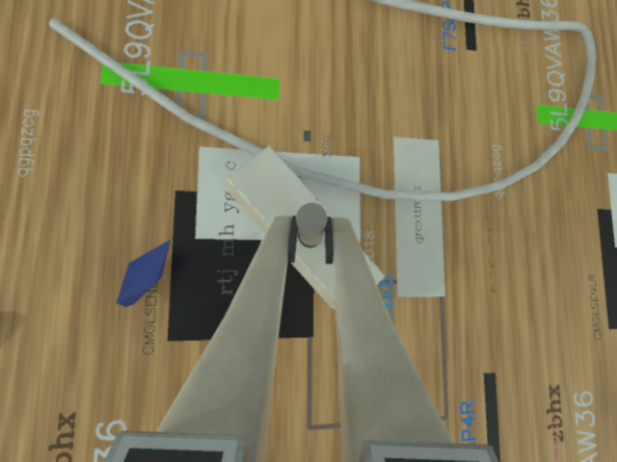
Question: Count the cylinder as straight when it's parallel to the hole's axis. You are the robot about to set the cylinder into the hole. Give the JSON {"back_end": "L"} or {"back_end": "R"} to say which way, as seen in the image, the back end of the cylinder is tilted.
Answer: {"back_end": "L"}
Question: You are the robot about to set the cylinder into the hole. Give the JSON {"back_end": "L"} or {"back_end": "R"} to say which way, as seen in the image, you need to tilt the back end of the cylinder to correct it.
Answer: {"back_end": "R"}
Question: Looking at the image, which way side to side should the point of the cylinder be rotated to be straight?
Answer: Left
